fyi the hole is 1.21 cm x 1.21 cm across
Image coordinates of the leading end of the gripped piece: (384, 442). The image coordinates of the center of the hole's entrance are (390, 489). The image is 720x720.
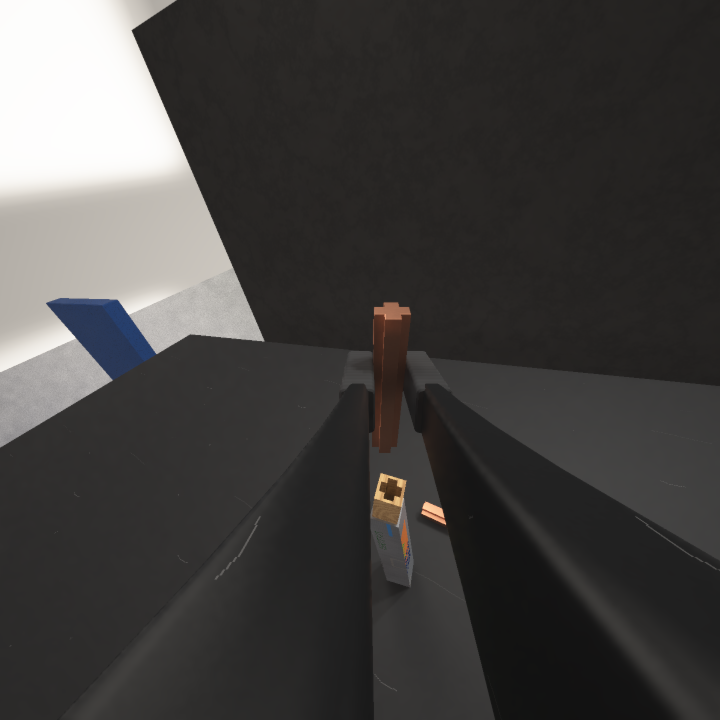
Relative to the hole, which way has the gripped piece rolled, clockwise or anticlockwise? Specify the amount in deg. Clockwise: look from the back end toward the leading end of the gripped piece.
anticlockwise, 16°
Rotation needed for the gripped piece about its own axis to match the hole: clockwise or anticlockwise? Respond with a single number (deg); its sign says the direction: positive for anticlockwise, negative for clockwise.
-16
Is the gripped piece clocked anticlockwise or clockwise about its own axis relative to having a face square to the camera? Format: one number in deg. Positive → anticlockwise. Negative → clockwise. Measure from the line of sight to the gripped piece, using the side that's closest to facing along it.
6
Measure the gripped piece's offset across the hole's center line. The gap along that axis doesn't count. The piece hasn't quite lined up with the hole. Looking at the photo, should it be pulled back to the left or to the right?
It should be pulled back to the right.
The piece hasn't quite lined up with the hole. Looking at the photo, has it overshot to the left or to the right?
It has overshot to the left.
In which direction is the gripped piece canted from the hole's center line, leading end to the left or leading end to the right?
right
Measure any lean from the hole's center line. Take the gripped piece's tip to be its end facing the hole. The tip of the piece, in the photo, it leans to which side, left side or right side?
right
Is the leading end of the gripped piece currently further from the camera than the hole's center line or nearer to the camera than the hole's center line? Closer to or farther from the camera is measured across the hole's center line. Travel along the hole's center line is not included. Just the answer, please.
further
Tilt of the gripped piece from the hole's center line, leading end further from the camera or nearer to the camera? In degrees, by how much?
0°
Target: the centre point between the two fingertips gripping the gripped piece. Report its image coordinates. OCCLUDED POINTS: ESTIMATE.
(386, 367)
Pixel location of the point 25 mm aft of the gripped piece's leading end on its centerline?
(386, 406)
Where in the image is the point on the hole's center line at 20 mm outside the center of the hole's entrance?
(394, 469)
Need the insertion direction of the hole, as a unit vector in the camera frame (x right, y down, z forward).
[-0.04, 0.80, 0.61]
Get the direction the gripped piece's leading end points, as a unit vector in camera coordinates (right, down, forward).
[0.00, 0.80, 0.60]
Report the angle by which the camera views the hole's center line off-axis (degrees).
27°
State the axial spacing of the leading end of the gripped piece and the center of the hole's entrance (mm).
38.7 mm
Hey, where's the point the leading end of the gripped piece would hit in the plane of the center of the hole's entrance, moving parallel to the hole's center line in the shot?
(378, 483)
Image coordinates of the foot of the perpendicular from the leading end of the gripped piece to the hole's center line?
(398, 448)
